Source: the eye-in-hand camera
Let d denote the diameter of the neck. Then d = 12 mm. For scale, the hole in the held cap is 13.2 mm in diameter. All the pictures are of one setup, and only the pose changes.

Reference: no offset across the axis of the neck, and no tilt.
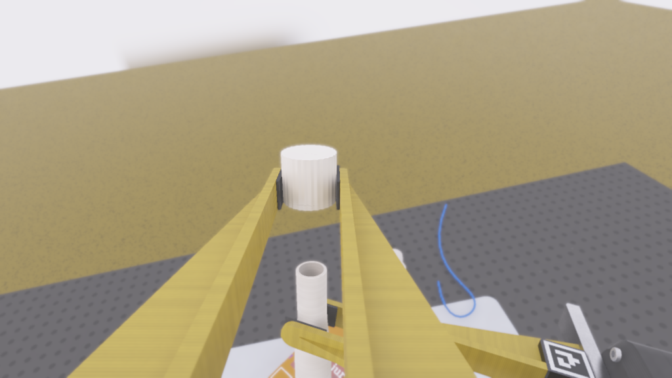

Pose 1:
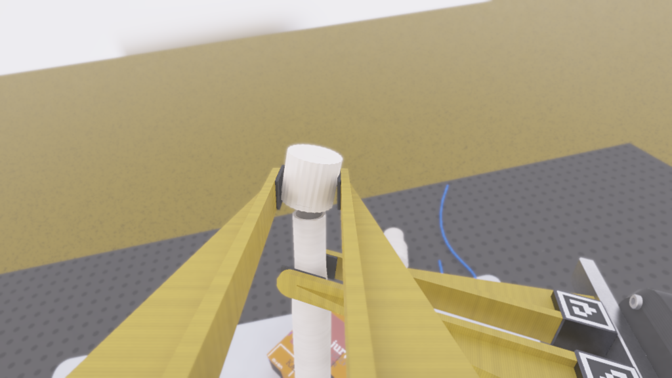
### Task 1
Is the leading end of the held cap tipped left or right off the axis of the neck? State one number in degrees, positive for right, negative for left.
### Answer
-10.7
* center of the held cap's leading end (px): (306, 200)

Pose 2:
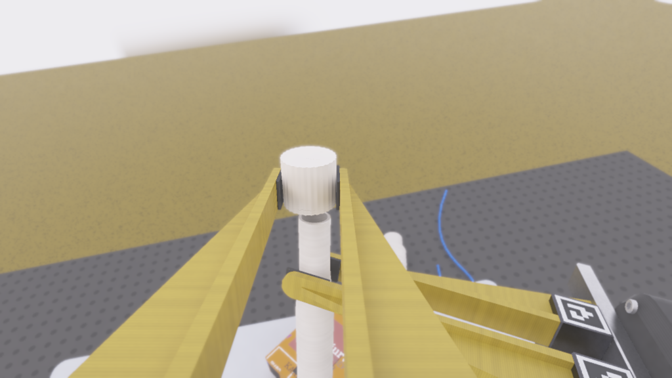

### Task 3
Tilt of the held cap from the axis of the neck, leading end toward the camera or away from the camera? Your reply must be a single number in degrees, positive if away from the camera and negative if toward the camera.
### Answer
4.9

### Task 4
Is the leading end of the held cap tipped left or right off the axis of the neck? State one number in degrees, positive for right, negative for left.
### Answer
1.4
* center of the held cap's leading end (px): (310, 201)
